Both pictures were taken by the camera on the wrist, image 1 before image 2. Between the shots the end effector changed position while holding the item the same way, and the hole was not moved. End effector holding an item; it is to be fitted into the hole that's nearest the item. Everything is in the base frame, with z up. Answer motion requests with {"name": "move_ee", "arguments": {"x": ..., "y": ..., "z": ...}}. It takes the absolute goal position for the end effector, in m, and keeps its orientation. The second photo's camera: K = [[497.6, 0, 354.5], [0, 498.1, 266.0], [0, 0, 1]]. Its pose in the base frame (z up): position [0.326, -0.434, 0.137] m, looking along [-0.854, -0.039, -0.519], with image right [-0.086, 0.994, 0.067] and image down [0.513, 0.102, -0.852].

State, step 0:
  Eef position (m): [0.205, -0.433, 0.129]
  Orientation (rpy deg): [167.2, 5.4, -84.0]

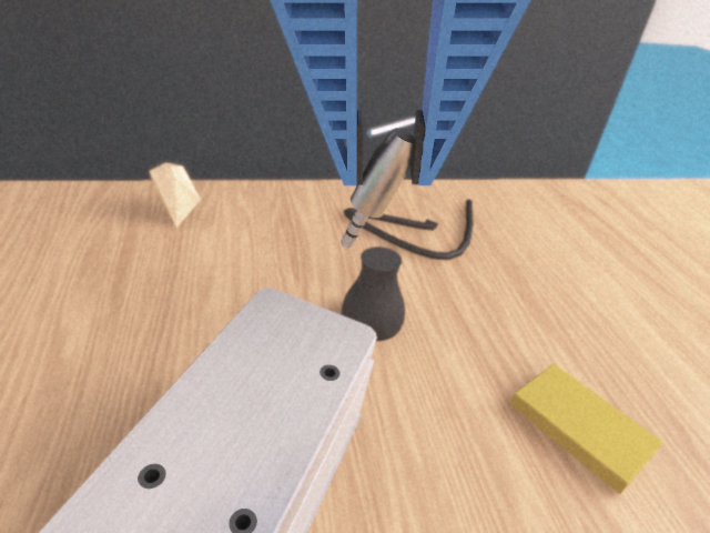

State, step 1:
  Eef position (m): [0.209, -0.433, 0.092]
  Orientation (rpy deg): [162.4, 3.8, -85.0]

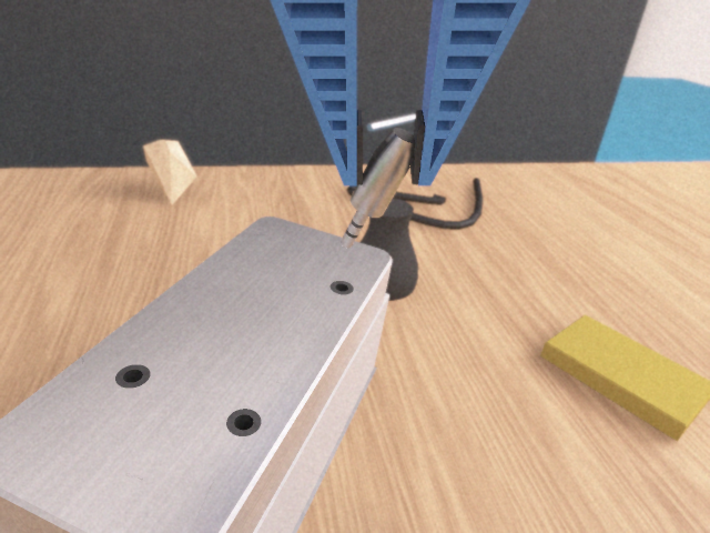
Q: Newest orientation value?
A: [162.4, 3.8, -85.0]
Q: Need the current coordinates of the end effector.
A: [0.209, -0.433, 0.092]
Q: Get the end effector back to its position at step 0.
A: {"name": "move_ee", "arguments": {"x": 0.205, "y": -0.433, "z": 0.129}}
